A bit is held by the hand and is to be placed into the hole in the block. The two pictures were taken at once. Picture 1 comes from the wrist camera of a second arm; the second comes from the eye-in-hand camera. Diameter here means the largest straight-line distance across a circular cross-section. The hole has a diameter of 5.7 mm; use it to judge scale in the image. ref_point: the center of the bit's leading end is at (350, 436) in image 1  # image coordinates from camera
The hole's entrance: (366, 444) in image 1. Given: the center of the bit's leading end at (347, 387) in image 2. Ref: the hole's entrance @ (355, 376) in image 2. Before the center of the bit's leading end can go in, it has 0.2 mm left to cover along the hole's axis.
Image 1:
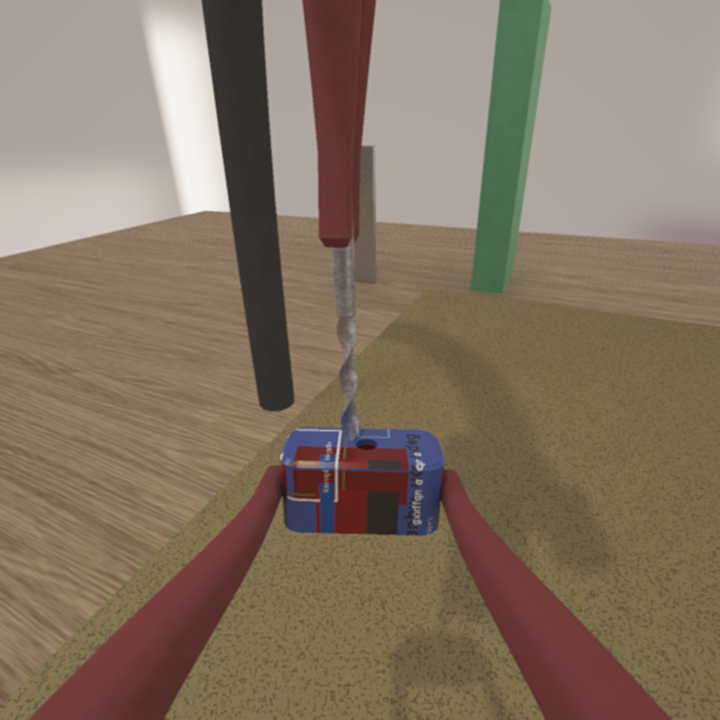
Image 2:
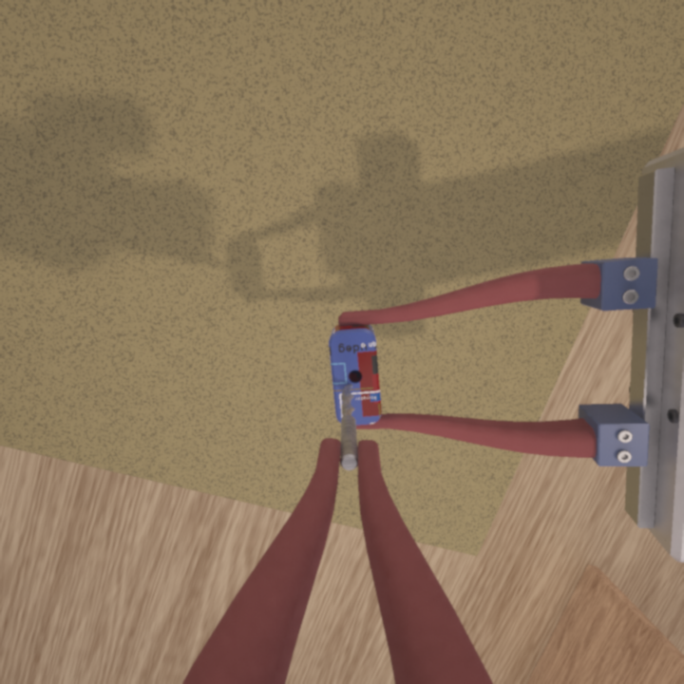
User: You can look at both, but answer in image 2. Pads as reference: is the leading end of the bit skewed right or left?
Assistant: Left
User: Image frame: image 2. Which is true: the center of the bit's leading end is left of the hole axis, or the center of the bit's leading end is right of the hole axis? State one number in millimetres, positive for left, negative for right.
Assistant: 2.9
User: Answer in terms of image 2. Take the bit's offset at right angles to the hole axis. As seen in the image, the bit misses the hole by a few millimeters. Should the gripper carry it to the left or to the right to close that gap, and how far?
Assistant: To the right, 2.9 mm
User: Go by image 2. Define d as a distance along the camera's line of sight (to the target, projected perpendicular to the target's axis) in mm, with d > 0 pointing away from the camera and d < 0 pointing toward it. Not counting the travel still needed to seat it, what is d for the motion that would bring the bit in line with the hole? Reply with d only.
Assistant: -4.7
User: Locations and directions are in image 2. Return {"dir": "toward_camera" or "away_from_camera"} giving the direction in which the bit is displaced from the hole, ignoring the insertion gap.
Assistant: {"dir": "away_from_camera"}
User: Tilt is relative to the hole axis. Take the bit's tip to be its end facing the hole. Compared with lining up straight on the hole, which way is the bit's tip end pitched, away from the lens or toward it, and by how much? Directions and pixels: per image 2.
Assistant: Toward the lens, 2°
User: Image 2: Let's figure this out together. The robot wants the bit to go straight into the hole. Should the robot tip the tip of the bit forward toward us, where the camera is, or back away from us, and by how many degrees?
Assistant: Back away from us, 2 degrees.
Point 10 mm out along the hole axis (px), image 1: (367, 408)
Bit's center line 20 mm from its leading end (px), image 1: (347, 365)
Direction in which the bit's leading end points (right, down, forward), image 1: [0.03, 0.94, 0.35]
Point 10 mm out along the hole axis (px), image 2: (355, 383)
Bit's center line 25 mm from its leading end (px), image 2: (348, 412)
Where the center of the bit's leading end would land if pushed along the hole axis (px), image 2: (347, 387)
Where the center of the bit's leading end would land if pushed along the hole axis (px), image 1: (350, 437)
